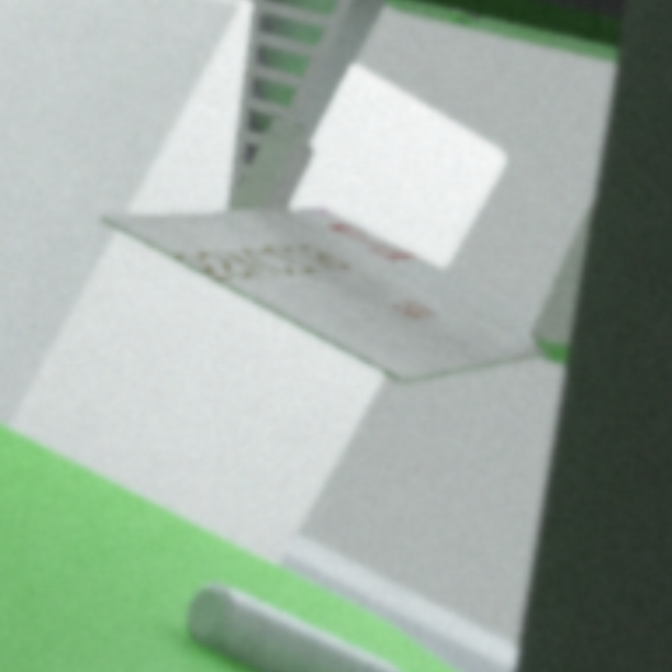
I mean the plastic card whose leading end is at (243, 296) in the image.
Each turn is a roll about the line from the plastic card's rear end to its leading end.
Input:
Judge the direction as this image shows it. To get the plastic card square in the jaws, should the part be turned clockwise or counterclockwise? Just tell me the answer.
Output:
counterclockwise
